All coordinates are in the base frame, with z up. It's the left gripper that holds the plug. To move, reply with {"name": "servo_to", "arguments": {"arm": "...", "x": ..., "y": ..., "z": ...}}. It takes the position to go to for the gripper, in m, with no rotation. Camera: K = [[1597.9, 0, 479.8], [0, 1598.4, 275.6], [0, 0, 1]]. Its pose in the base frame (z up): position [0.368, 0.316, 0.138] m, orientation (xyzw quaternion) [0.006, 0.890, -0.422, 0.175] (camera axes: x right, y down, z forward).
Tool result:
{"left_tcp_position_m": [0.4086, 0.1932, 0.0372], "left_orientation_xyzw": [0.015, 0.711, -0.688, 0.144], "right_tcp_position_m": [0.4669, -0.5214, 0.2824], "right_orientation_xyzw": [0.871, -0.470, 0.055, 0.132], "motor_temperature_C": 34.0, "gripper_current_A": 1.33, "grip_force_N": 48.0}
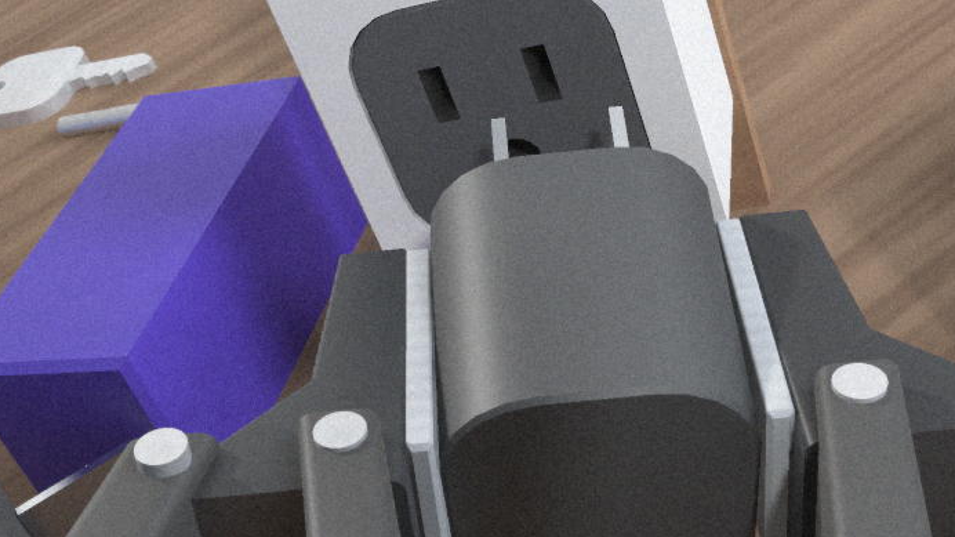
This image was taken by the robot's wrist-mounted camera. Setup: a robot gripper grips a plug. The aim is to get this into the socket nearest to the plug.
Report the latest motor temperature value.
34.0 C

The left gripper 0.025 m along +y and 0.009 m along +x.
{"name": "servo_to", "arguments": {"arm": "left", "x": 0.4176, "y": 0.2182, "z": 0.0372}}
